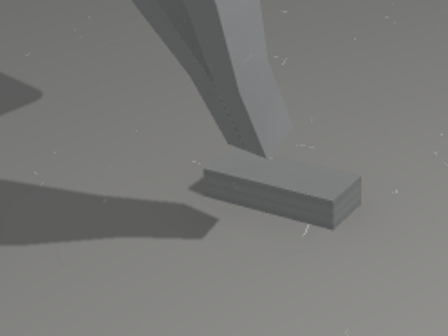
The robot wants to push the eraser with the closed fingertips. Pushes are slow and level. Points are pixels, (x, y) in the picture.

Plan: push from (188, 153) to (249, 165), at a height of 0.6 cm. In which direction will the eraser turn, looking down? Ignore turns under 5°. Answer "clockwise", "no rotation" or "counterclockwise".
clockwise
